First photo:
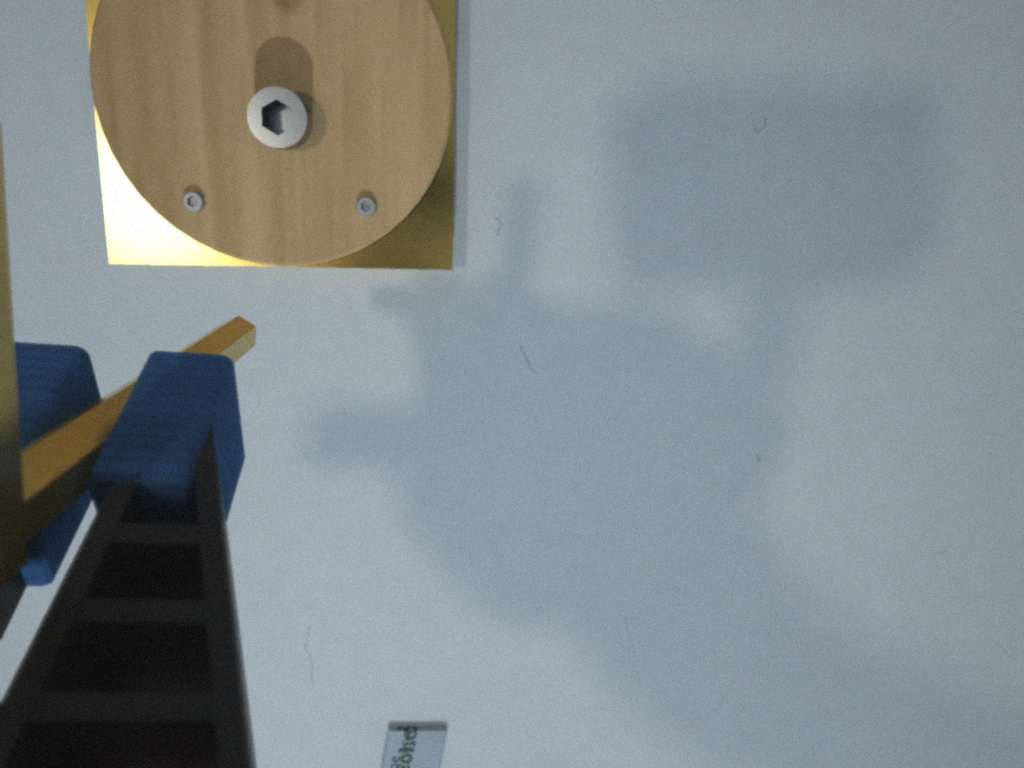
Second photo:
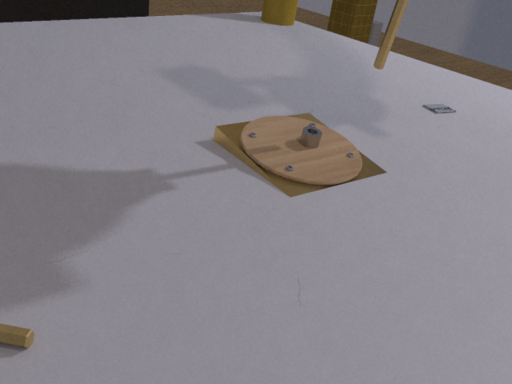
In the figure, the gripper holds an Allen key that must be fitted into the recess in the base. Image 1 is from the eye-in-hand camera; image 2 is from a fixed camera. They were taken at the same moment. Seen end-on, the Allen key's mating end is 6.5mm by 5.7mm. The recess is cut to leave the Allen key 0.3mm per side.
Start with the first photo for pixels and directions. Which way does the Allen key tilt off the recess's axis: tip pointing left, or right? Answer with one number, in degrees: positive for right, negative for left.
1
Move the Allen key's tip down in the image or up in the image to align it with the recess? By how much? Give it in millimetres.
Up, 39.5 mm
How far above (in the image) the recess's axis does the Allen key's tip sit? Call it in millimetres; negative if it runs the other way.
-39.5
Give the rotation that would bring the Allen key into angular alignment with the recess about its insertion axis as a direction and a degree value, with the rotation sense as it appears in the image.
anticlockwise 3 deg
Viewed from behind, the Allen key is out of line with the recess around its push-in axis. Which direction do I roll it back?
Counterclockwise
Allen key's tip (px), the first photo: (239, 333)
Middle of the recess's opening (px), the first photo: (277, 117)
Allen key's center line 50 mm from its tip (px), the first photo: (131, 412)
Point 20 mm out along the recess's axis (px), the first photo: (258, 106)
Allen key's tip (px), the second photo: (377, 67)
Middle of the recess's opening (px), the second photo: (312, 131)
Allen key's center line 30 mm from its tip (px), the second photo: (395, 20)
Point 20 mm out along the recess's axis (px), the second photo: (321, 102)
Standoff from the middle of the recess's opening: 40.7 mm
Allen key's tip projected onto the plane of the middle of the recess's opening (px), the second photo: (357, 124)
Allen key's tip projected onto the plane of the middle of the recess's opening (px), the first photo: (279, 302)
